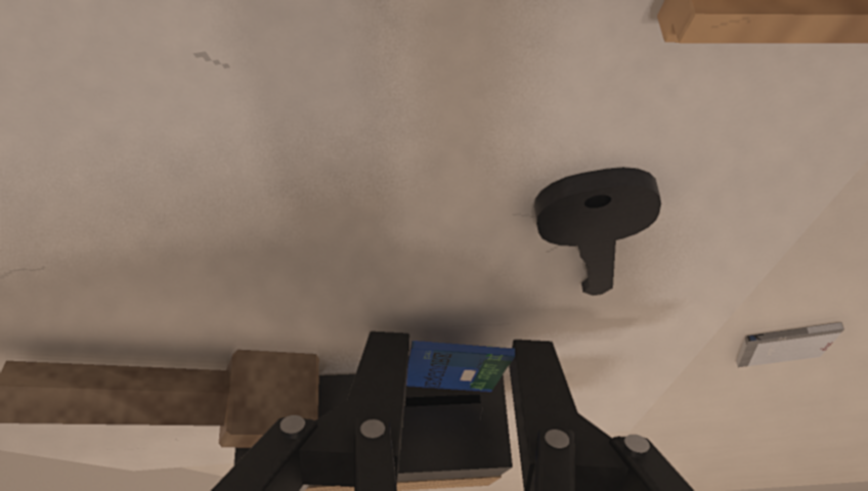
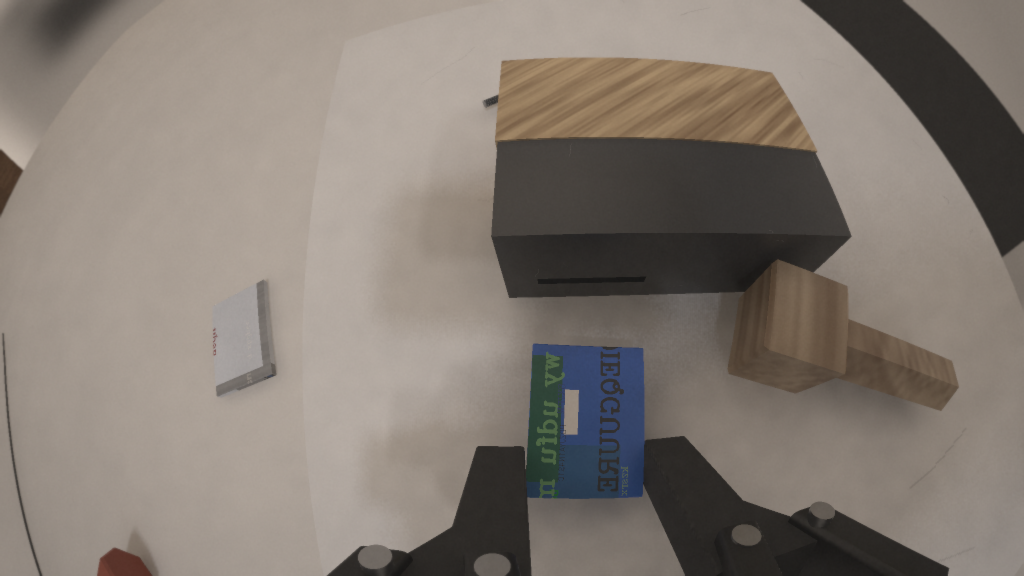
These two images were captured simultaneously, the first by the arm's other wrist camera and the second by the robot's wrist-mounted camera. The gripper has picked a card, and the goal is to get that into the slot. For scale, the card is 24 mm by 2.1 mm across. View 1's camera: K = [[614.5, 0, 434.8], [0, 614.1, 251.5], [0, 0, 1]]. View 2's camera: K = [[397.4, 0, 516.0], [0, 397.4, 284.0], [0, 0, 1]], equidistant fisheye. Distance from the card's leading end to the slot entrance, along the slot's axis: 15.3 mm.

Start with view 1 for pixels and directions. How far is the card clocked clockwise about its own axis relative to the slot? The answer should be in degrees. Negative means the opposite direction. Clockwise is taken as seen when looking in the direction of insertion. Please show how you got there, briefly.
Across its leading end, its midline runs from (404, 382) to (491, 388)
Matched to the slot, that would run from (404, 386) to (490, 383)
So it's rolled about 6° clockwise
Answer: +6
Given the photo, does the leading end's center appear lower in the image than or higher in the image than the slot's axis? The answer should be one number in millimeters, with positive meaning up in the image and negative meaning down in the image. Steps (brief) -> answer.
Leading end at (448, 385), slot at (439, 400)
Gap along the axis ≈ 15.3 mm
Pushed straight in, it lands at (444, 397)
Its miss has a component of 3.6 px up in the image
Scale that way ≈ 3.37 px/mm
Offset = 3.6 / 3.37 = 1.1 mm
Answer: +1.1
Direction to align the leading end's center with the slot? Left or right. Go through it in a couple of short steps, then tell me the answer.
Leading end at (448, 385), slot at (439, 400)
Gap along the axis ≈ 15.3 mm
Pushed straight in, it lands at (444, 397)
Its miss has a component of 4.8 px right
Scale that way ≈ 3.35 px/mm
Offset = 4.8 / 3.35 = 1.4 mm
Answer: Left
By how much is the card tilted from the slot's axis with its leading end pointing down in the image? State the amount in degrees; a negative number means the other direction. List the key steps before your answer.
Leading end at (448, 385)
30 mm back along its center line: (462, 351)
If it were straight, that would be at (457, 355)
The difference has a component of 4.3 px up in the image
At about 4.19 px/mm, that's 4.3 / 4.19 = 1.0 mm
Its tail end leans asin(1.0 / 30) = 2° that way, so its leading end points down in the image
Answer: +2
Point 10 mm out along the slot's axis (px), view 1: (441, 393)
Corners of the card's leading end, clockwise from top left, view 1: (404, 378), (491, 384), (490, 391), (404, 385)
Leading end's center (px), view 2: (588, 347)
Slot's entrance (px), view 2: (592, 280)
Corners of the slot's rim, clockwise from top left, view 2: (537, 278), (646, 276), (644, 281), (538, 284)
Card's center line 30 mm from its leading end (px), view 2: (584, 488)
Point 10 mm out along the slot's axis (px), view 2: (594, 322)
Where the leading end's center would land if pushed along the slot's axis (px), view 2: (585, 282)
